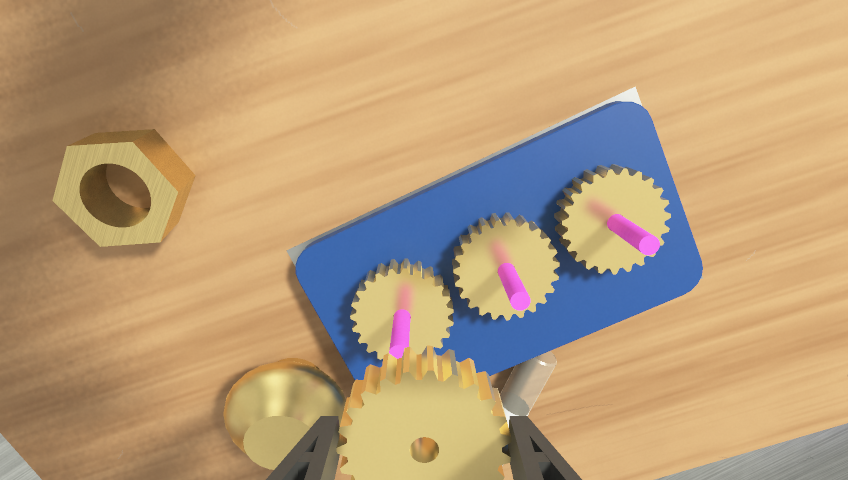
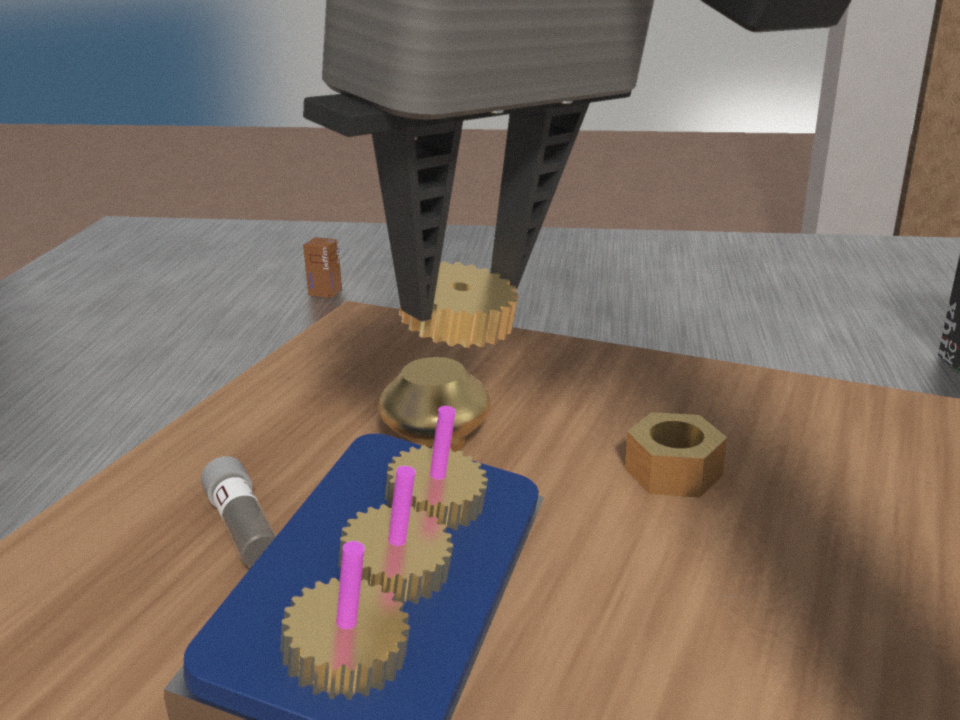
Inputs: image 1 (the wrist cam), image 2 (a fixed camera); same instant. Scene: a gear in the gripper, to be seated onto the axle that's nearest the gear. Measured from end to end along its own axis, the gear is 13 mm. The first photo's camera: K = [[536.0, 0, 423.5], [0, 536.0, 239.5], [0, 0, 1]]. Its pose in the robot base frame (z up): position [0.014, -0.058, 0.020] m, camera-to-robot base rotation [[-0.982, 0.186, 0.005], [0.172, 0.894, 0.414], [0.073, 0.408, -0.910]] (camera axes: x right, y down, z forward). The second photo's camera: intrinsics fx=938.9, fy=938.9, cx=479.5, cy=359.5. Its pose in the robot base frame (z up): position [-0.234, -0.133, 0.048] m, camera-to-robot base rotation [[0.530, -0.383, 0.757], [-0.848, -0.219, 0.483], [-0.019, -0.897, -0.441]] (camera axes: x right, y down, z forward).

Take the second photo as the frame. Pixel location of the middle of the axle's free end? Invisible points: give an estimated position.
(447, 410)

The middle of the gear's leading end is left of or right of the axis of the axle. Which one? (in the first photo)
Right

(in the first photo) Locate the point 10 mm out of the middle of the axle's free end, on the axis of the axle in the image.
(397, 368)

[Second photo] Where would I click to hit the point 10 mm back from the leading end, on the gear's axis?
(459, 294)

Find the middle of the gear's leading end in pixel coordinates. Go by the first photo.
(423, 418)

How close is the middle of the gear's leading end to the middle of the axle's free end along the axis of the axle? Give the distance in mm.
45.3 mm

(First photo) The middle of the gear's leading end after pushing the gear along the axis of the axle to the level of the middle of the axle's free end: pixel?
(423, 340)

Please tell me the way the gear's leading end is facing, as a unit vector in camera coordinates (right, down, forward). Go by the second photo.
[-0.15, 0.86, 0.50]

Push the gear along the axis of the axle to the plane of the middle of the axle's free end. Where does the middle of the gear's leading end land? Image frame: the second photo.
(440, 423)

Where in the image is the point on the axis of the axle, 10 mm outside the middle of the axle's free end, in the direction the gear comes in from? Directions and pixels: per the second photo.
(450, 388)

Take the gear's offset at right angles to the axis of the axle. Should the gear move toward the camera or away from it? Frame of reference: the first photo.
away

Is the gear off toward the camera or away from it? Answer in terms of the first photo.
toward

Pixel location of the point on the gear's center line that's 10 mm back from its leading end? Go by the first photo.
(424, 442)

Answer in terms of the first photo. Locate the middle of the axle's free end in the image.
(398, 354)

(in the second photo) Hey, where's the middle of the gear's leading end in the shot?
(455, 318)
